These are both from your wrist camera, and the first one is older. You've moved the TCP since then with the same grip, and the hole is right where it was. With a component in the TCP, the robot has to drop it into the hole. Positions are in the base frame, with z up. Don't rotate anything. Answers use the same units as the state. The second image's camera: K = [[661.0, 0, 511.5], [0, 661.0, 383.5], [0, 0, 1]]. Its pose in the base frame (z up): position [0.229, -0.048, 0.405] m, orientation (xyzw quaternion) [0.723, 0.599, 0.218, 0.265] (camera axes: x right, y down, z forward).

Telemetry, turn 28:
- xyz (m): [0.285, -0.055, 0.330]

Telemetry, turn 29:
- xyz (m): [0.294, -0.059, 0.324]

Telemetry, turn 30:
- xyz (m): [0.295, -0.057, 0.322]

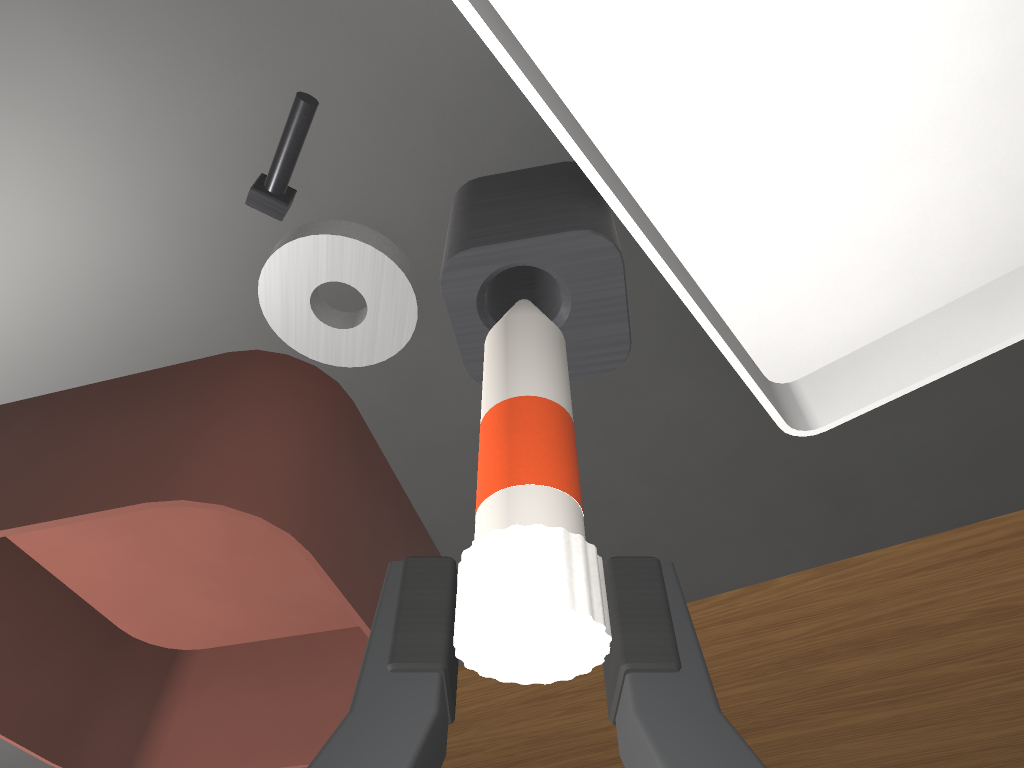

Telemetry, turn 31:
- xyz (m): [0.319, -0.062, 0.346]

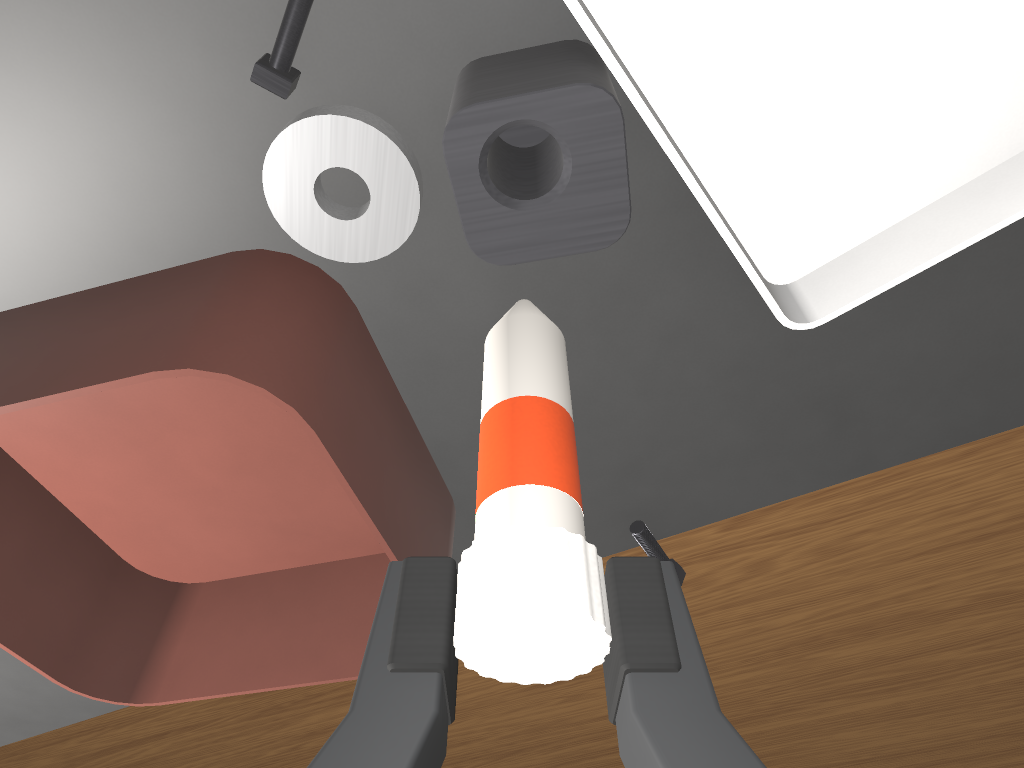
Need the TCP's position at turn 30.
[0.295, -0.057, 0.322]
